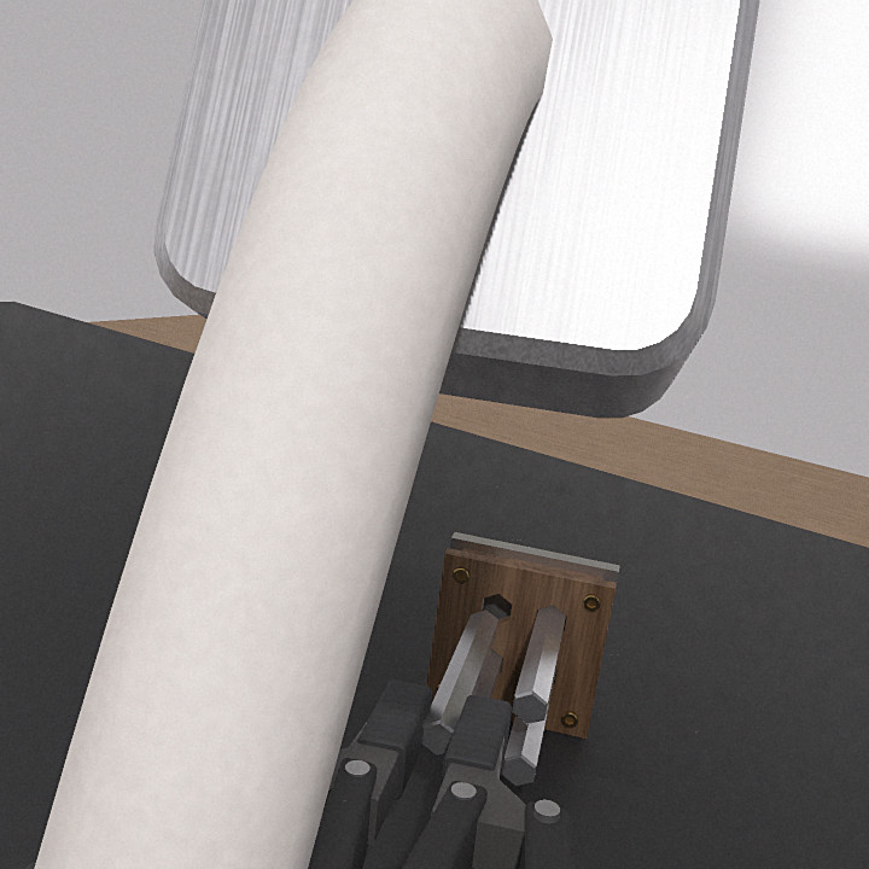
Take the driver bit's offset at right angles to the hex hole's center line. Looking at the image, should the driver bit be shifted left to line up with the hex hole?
No

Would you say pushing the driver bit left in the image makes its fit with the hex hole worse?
Yes

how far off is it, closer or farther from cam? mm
farther, 1 mm

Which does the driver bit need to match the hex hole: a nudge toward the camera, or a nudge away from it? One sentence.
It needs a nudge toward the camera.

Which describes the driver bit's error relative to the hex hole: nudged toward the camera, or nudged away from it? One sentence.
It's nudged away from the camera.
